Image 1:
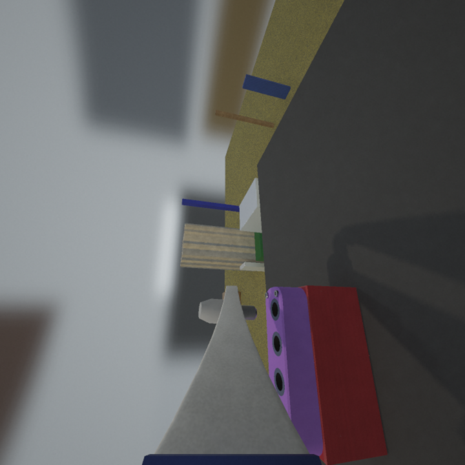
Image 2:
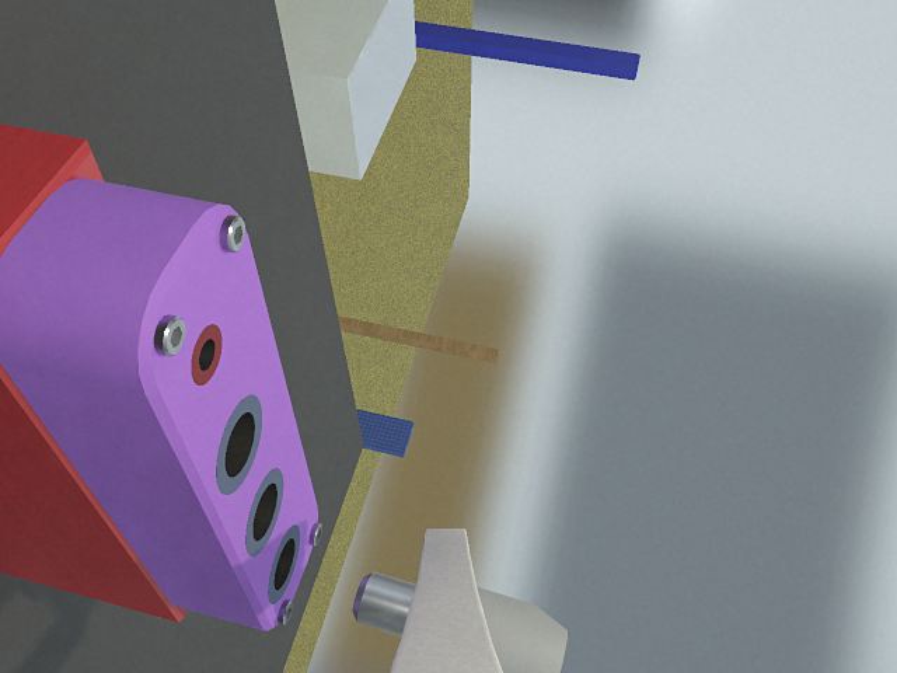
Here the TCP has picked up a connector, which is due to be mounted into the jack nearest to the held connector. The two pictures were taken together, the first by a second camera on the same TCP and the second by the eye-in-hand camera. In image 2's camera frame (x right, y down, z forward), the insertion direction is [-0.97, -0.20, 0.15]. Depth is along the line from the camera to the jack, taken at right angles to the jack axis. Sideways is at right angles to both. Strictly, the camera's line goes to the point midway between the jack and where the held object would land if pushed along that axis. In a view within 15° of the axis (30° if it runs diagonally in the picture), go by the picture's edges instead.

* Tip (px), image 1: [255, 313]
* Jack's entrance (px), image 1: [274, 309]
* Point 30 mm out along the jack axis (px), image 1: [235, 308]
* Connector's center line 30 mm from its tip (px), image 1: [213, 310]
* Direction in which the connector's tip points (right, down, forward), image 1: [0.96, 0.14, 0.25]
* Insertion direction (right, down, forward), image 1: [0.97, 0.10, 0.23]
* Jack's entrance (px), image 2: [284, 564]
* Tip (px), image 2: [358, 594]
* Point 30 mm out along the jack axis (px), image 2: [431, 602]
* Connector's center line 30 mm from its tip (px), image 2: [513, 643]
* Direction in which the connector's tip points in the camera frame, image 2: [-0.96, -0.25, 0.14]
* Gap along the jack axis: 17 mm
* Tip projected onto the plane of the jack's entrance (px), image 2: [276, 573]
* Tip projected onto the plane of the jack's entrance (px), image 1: [276, 313]

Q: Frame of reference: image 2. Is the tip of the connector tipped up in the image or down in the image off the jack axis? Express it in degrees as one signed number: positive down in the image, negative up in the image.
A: -2

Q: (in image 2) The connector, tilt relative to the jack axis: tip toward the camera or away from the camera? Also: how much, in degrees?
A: Toward, 2°

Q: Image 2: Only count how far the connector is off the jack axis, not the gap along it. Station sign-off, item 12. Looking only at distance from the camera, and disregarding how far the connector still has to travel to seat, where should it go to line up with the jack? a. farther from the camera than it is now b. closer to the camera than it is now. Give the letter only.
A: a

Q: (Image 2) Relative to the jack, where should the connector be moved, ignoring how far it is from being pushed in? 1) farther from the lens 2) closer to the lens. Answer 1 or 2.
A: 1

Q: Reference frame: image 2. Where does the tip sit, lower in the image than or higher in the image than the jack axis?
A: Lower

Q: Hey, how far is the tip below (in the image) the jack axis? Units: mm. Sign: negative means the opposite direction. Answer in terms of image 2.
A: 2
